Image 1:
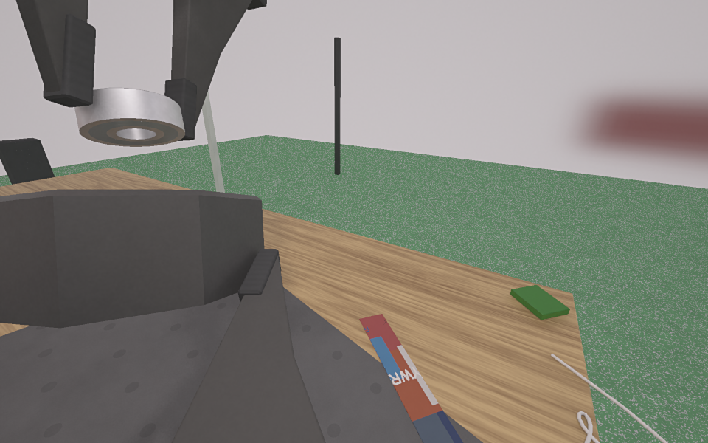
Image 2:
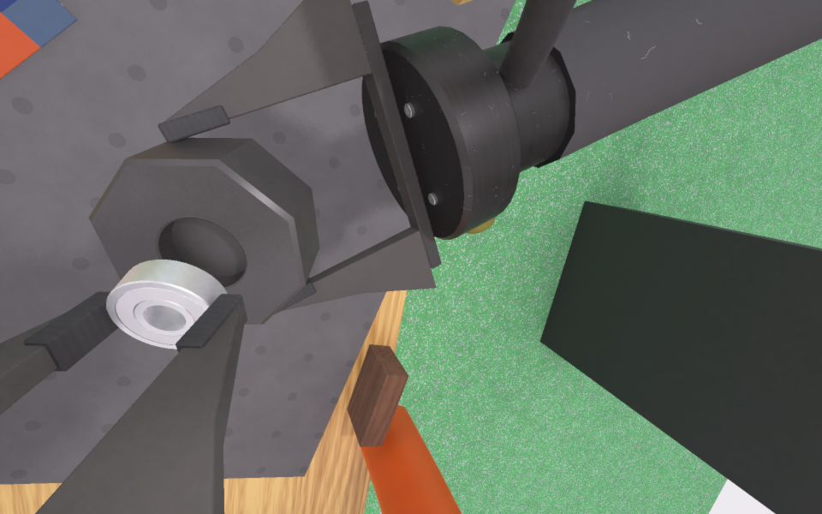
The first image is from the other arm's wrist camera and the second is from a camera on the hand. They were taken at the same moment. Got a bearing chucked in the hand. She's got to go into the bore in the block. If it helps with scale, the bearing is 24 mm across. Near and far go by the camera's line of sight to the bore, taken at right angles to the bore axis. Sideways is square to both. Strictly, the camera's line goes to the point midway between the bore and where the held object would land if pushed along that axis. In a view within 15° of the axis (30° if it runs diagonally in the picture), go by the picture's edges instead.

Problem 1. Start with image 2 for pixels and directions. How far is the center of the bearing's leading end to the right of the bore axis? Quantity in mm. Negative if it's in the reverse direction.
2.4
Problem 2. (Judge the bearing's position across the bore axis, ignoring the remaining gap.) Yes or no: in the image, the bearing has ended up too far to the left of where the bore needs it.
No
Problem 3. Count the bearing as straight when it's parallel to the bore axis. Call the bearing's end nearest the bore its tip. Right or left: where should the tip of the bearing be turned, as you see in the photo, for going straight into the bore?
right
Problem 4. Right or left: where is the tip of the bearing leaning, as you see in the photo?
left
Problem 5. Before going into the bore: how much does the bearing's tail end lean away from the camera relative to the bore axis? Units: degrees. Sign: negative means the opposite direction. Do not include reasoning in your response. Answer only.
3
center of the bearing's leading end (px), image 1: [136, 134]
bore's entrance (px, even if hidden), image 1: [151, 200]
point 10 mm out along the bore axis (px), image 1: [149, 165]
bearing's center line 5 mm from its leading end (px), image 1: [133, 116]
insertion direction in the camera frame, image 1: [0.05, 1.00, 0.01]
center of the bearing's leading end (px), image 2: [179, 296]
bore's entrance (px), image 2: [202, 256]
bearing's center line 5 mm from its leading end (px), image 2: [170, 310]
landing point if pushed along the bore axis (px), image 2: [212, 258]
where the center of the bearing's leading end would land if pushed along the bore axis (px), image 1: [140, 200]
